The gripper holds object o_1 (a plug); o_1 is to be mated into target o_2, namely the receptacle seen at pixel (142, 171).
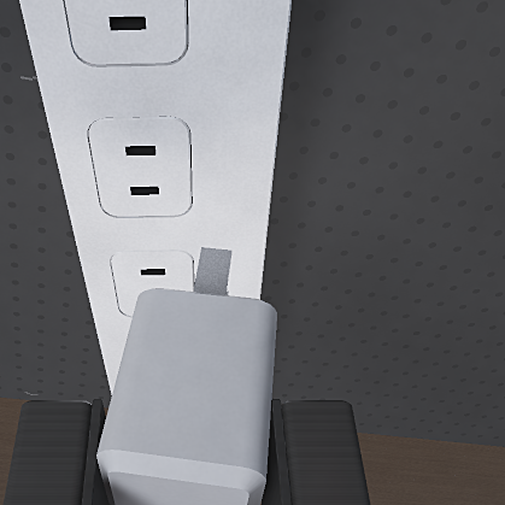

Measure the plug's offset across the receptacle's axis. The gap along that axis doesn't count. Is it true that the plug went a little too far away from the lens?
No
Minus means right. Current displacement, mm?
-17.5 mm
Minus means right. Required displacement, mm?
17.5 mm
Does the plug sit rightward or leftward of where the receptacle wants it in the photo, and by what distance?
Rightward, 17.5 mm
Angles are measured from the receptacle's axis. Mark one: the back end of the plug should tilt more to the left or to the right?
right
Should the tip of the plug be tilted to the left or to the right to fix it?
The tip should be tilted to the left.
